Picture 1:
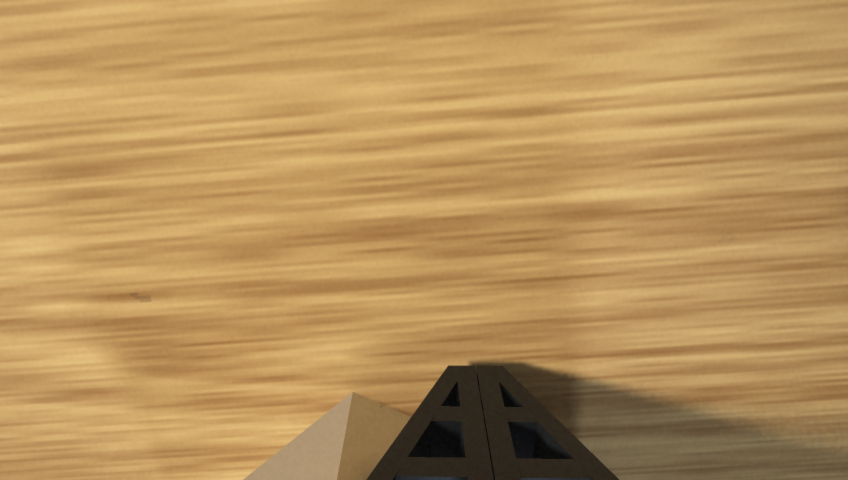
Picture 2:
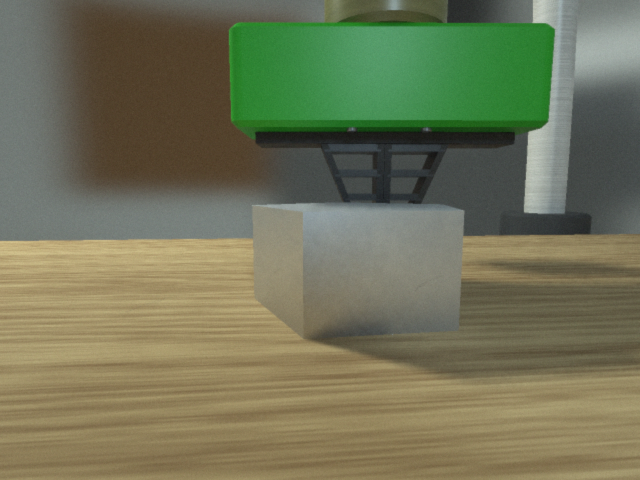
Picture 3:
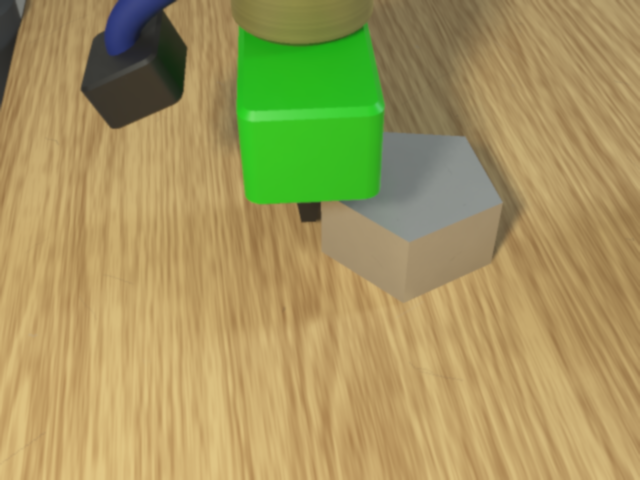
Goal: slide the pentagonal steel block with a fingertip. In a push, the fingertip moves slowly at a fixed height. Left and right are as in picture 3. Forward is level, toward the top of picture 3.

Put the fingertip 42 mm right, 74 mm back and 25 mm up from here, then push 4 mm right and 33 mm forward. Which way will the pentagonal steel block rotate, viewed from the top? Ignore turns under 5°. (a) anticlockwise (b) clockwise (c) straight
c
